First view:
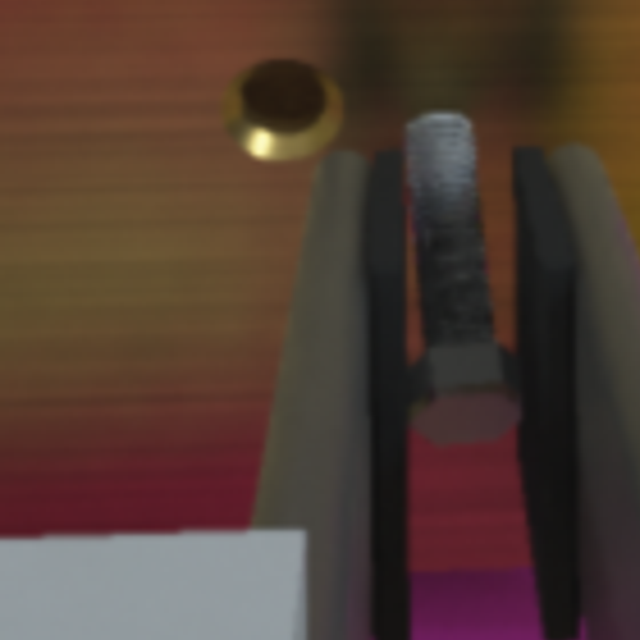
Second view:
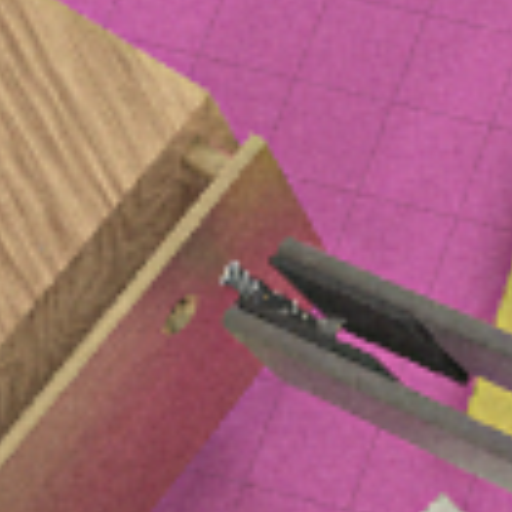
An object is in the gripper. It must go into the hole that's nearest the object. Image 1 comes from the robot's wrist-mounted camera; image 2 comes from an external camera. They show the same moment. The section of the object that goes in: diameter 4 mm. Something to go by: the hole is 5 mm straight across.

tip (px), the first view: [437, 131]
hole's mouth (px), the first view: [282, 109]
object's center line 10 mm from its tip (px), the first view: [453, 288]
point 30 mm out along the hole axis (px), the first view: [262, 482]
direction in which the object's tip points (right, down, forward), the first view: [-0.12, -0.76, 0.64]
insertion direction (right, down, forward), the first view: [-0.07, -0.46, 0.88]
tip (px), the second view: [226, 272]
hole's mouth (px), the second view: [180, 314]
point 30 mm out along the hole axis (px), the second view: [351, 422]
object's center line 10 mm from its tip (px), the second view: [287, 310]
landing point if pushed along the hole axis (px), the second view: [221, 269]
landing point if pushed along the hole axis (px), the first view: [437, 122]

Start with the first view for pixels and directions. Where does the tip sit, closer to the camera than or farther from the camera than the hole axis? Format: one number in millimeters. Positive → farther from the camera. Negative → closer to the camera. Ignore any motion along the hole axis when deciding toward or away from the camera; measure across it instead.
0.9

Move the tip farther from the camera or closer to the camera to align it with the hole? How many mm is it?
0.9 mm closer

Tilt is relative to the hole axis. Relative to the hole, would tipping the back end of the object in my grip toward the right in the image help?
No

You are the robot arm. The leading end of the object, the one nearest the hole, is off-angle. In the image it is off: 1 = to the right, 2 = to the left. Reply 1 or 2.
2

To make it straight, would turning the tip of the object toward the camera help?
No

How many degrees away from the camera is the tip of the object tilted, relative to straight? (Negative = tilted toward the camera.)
-21.8°
